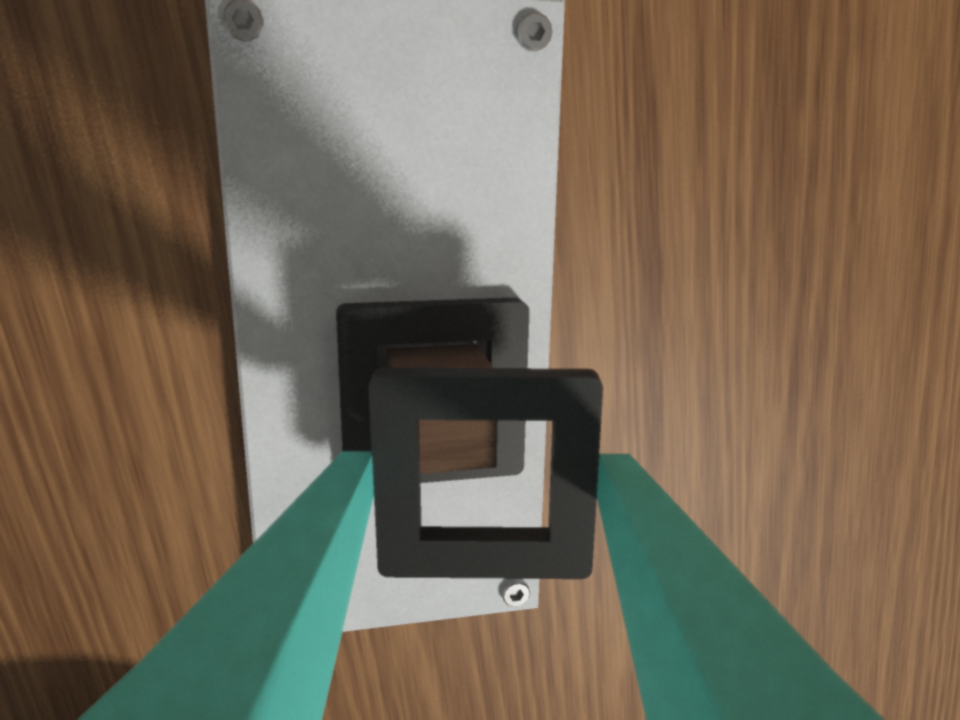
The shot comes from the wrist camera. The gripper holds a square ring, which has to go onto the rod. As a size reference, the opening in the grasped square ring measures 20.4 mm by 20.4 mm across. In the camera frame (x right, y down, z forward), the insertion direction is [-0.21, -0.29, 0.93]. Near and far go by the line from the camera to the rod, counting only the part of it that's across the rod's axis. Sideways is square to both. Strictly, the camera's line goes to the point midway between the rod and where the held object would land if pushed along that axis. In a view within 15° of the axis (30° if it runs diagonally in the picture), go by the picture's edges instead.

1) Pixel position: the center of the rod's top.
(448, 425)
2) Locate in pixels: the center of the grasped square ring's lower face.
(485, 469)
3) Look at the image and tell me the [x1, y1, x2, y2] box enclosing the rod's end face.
[397, 375, 498, 475]
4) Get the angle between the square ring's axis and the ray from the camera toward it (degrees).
27.2°
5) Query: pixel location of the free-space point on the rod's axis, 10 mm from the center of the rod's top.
(459, 451)
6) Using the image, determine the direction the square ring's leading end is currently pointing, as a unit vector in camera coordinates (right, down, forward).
[0.01, -0.31, 0.95]
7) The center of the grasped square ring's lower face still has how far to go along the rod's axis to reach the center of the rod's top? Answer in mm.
7.6 mm
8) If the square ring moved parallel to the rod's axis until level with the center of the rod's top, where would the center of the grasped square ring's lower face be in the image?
(475, 449)
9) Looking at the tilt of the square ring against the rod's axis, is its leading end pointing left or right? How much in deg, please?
Right, 11.9°
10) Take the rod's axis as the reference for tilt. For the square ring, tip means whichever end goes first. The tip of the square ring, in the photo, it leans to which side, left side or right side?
right
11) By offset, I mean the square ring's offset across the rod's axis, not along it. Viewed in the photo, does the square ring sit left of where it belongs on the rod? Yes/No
No
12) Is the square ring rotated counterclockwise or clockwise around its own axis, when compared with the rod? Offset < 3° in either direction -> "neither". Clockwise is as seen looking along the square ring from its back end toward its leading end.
neither
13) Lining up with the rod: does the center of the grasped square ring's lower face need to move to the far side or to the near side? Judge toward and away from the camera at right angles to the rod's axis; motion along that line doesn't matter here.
Near side
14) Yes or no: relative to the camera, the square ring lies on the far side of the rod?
Yes
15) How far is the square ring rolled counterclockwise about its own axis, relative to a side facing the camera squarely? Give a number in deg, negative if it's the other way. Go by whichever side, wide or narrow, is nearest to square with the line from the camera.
0.0
